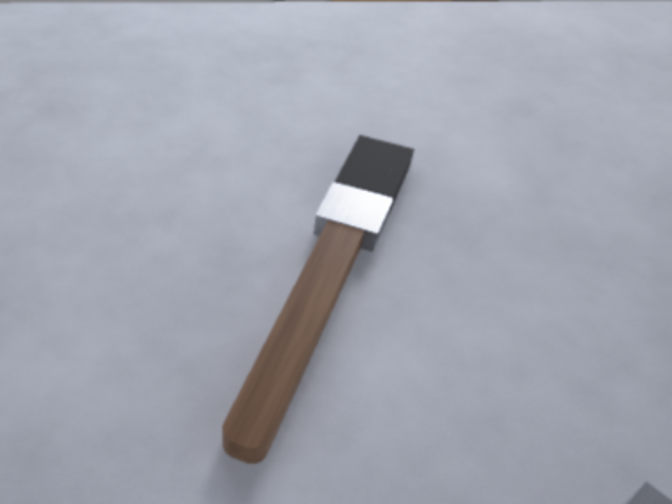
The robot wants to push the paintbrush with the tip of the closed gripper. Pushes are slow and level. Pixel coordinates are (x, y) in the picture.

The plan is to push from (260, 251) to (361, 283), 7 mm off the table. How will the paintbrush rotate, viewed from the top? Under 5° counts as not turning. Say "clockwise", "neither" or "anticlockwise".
anticlockwise

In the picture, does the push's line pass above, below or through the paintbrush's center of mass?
Below it

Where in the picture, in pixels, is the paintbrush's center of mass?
(334, 255)

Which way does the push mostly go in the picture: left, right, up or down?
right
